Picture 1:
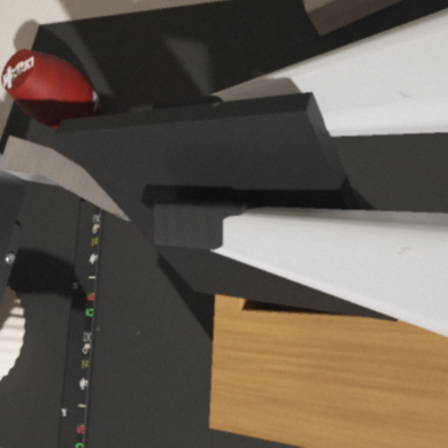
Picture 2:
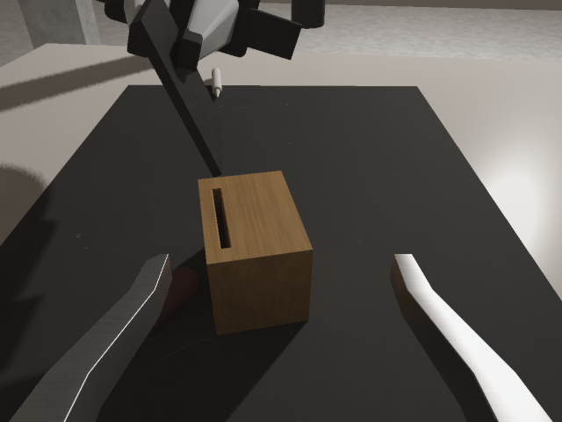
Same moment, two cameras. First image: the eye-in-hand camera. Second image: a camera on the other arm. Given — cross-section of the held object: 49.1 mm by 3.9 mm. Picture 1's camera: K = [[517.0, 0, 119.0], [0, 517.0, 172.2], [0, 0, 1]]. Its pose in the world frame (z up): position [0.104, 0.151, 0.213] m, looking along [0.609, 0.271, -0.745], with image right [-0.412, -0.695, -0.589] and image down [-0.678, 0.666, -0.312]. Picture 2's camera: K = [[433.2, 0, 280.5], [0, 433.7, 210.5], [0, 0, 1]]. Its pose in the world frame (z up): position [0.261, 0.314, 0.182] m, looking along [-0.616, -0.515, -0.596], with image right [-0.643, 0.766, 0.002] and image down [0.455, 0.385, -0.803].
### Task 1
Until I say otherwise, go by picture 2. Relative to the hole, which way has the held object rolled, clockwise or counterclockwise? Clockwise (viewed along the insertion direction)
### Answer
clockwise
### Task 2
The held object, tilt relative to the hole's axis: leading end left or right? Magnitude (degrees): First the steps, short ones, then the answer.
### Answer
Leading end at (218, 147)
50 mm back along its center line: (165, 43)
If it were straight, that would be at (207, 33)
The difference has a component of 43.1 px left
At about 2.59 px/mm, that's 43.1 / 2.59 = 16.6 mm
Its rear end leans asin(16.6 / 50) = 19° that way, so its leading end points right
Answer: right, 19 degrees
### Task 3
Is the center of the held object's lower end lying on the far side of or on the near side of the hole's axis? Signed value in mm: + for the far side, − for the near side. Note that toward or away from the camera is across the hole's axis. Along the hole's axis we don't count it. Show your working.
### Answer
Picture 2: leading end at (218, 147), hole at (220, 215)
Picture 1: leading end at (285, 297), hole at (319, 305)
Let g be the gap along the axis, d the offset away from picture 2's camera, and s the offset to the right in picture 2
s ≈ 2.2 mm
In picture 2 it looks 31.5 mm out along the axis: 0.8 g + 0.6 d = 31.5
In picture 1 it looks 7.6 mm out along the axis: 0.3 g - 0.91 d - 0.28 s = 7.6
Solving: g = 37.0 mm, d = 3.2 mm
Answer: 3.2
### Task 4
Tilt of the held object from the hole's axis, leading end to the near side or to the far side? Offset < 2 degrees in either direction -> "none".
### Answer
none
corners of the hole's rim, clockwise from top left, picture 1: (241, 295), (412, 301), (413, 318), (241, 309)
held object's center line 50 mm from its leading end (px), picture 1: (198, 171)
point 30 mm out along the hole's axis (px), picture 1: (283, 291)
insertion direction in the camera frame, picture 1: [0.59, 0.31, 0.75]
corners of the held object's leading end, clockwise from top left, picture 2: (215, 124), (222, 121), (222, 174), (213, 178)
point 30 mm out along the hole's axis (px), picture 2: (215, 164)
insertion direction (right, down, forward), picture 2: [0.00, 0.80, 0.60]
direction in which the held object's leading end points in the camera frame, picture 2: [0.32, 0.72, 0.61]
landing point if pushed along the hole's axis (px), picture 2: (224, 211)
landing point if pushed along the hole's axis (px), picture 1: (329, 314)
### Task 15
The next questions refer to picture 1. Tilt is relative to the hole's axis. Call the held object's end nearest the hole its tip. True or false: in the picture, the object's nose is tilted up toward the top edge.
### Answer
False
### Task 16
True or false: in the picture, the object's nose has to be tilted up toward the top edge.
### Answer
True
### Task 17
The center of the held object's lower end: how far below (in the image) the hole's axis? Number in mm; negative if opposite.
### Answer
1.3
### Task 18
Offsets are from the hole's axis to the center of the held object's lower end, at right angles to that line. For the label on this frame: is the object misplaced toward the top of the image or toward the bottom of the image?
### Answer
Bottom
